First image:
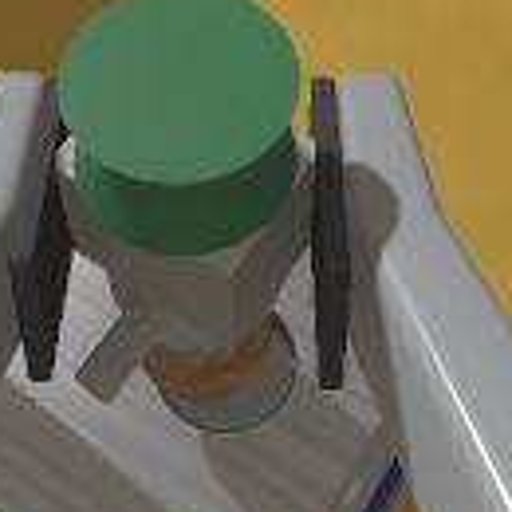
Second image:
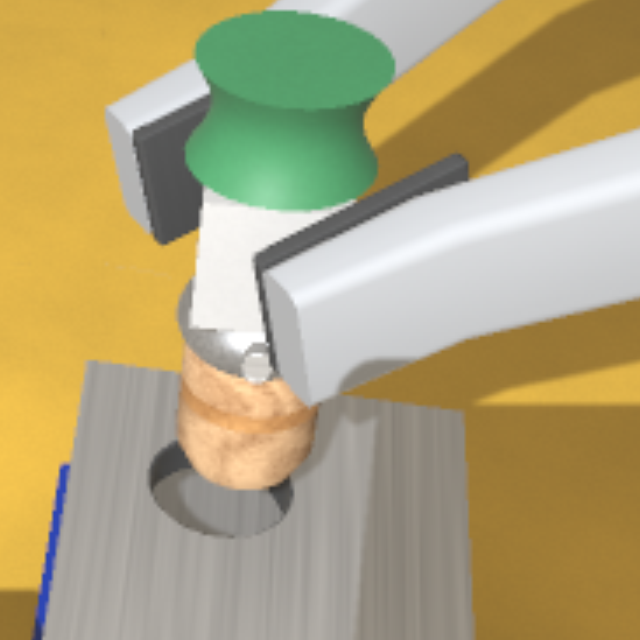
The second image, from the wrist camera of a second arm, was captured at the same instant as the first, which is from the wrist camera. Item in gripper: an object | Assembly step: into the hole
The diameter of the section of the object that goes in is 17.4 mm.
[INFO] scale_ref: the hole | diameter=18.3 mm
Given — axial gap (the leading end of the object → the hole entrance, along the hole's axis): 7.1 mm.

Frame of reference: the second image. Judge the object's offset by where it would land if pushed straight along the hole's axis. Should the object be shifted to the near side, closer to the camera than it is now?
No

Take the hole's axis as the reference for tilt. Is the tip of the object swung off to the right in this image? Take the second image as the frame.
Yes.

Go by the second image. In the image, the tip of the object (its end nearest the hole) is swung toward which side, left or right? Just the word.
right

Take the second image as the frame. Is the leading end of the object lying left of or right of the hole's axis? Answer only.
right

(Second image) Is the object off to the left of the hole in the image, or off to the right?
It's off to the right.

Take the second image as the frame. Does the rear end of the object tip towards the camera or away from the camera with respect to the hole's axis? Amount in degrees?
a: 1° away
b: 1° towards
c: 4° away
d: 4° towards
c

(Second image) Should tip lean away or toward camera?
away

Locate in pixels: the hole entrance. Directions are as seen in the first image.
(224, 360)

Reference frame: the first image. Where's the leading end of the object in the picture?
(202, 344)

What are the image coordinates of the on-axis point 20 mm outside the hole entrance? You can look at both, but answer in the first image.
(205, 292)

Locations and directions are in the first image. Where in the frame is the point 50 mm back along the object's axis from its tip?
(181, 122)

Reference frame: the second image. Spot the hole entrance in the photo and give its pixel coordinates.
(220, 484)

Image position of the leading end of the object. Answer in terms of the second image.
(241, 454)

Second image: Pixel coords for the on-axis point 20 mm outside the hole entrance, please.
(243, 372)

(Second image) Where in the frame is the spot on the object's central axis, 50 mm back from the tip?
(286, 115)

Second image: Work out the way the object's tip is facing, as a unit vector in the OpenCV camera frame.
[-0.01, 0.78, 0.63]

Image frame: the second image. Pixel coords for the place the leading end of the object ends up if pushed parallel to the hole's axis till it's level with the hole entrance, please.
(233, 493)

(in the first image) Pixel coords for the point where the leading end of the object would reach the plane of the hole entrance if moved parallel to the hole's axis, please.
(209, 366)

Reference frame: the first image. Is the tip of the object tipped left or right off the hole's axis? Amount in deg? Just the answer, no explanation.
left, 5°

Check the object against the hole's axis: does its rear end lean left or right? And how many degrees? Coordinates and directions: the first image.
right, 5°
